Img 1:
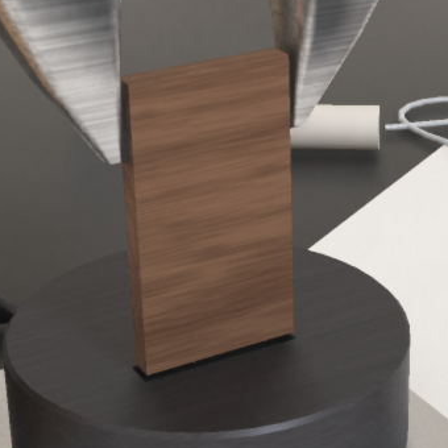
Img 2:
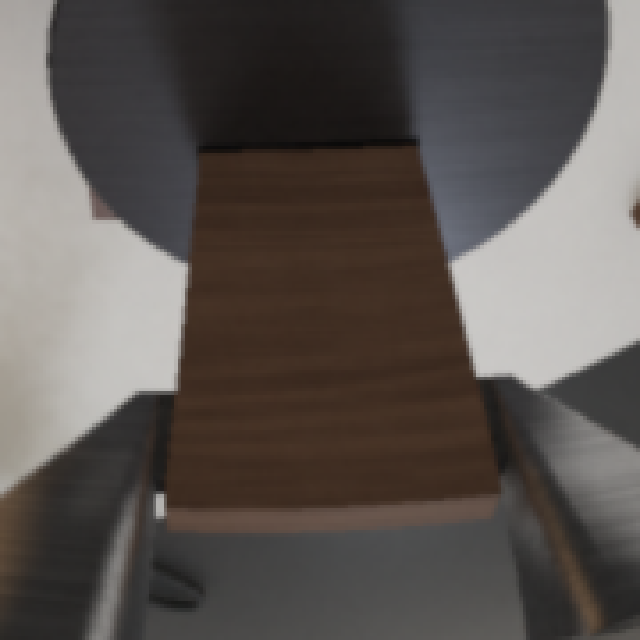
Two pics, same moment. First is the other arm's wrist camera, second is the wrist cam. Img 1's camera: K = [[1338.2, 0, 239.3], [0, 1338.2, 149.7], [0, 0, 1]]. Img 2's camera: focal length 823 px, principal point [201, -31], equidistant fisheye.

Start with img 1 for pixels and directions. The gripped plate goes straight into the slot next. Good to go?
Yes. It's lined up and straight, so push it straight in.
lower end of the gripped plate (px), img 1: [215, 347]
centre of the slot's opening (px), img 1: [215, 352]
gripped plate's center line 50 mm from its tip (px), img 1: [208, 160]
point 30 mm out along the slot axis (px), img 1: [211, 242]
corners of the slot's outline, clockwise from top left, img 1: [134, 367], [279, 326], [293, 337], [146, 380]
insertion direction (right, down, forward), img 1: [0.03, 0.93, 0.36]
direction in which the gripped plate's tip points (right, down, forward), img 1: [0.03, 0.93, 0.37]
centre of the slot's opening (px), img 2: [308, 159]
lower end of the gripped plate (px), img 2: [309, 164]
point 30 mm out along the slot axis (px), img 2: [318, 270]
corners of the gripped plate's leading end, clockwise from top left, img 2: [199, 152], [417, 145], [414, 173], [201, 180]
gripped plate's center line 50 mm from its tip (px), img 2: [325, 376]
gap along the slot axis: 1.3 mm
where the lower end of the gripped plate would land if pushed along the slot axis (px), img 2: [308, 160]
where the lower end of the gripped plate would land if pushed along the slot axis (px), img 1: [216, 352]
